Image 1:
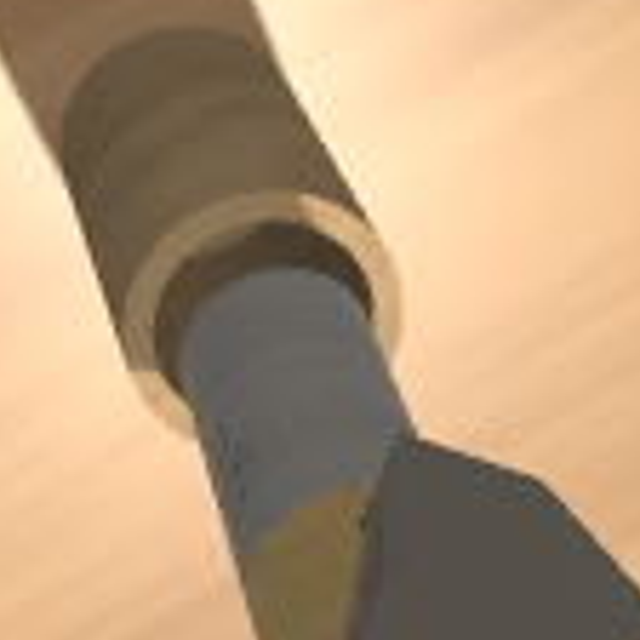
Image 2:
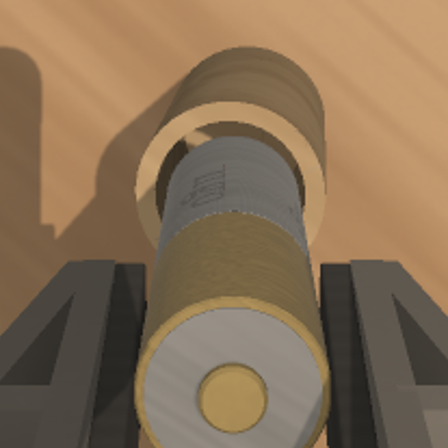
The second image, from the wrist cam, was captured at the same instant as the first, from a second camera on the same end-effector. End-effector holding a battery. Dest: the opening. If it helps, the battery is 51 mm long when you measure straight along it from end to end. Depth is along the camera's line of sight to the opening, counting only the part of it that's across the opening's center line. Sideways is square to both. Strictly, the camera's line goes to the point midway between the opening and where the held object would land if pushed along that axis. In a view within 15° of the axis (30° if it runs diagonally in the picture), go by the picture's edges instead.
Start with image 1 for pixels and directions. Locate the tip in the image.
(275, 354)
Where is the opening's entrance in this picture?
(264, 327)
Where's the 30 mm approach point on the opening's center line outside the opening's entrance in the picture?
(358, 532)
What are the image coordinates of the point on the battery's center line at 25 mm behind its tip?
(345, 548)
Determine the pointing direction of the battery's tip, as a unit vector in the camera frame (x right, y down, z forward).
[-0.20, -0.61, 0.77]
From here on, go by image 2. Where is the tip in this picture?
(232, 199)
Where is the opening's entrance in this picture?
(230, 194)
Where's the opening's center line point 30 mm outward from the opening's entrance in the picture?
(206, 288)
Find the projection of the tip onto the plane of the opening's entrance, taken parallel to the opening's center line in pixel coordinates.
(234, 191)
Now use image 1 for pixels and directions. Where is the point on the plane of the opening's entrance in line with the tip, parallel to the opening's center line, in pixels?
(267, 334)
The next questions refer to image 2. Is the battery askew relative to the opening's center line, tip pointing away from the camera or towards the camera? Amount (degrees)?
away, 1°
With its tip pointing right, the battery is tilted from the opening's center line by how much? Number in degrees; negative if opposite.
-4
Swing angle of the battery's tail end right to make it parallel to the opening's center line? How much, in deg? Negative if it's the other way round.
-4
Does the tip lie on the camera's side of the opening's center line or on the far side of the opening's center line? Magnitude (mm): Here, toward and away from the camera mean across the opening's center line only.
camera's side, 1 mm
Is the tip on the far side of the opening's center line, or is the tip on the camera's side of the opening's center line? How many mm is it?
camera's side, 1 mm
